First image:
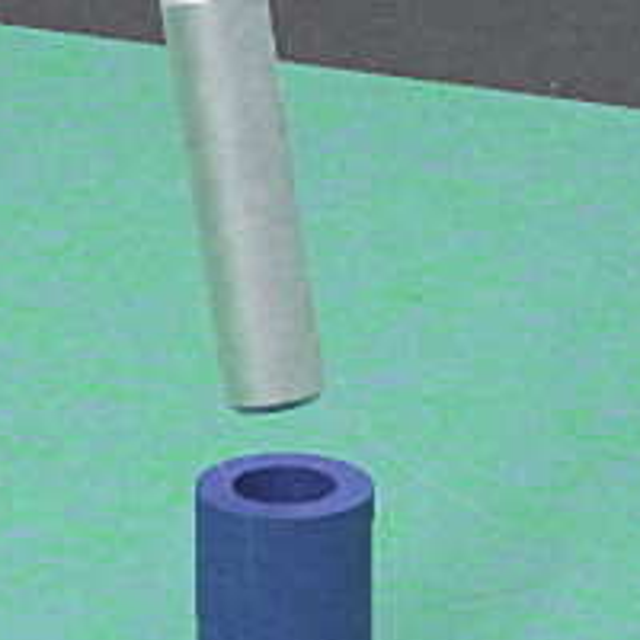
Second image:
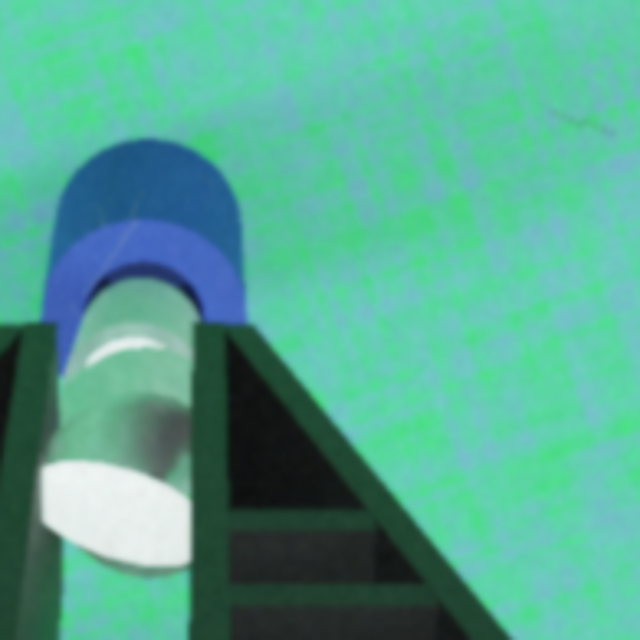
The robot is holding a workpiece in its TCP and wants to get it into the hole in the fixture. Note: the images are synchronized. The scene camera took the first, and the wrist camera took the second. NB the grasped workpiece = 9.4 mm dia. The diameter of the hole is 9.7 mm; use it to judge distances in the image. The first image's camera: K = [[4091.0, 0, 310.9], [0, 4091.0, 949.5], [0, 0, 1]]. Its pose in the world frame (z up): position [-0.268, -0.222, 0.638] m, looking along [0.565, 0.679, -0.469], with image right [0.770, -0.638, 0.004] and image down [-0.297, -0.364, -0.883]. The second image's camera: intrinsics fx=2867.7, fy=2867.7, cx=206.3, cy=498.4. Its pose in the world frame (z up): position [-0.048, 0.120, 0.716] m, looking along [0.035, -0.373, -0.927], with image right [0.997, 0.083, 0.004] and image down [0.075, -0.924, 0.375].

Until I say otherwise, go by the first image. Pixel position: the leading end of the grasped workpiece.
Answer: [276, 404]
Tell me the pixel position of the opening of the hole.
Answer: [284, 485]
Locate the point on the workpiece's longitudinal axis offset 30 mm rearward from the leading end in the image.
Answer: [224, 71]
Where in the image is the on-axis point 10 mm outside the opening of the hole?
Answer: [284, 381]
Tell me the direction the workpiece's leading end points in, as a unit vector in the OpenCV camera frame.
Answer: [0.15, 0.94, 0.31]
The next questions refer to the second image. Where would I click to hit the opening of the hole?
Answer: [143, 319]
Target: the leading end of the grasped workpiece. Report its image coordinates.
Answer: [141, 338]
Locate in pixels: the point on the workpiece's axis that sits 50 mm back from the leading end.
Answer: [131, 423]
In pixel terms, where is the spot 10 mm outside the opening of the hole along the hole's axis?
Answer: [141, 361]
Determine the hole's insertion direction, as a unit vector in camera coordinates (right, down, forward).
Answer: [0.00, -0.37, 0.93]
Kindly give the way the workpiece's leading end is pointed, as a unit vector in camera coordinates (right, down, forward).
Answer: [-0.01, -0.16, 0.99]
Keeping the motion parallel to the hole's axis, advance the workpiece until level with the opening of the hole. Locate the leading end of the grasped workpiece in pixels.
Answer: [143, 307]
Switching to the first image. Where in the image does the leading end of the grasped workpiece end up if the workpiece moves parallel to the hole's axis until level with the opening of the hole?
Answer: [276, 482]
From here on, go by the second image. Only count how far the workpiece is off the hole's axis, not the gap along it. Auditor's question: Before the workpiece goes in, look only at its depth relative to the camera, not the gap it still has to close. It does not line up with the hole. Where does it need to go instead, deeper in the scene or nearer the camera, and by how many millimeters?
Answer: Deeper in the scene, 1.0 mm
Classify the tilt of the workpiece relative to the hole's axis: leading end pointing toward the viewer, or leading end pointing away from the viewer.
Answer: Away
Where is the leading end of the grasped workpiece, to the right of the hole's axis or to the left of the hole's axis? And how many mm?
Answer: Left, 0.1 mm
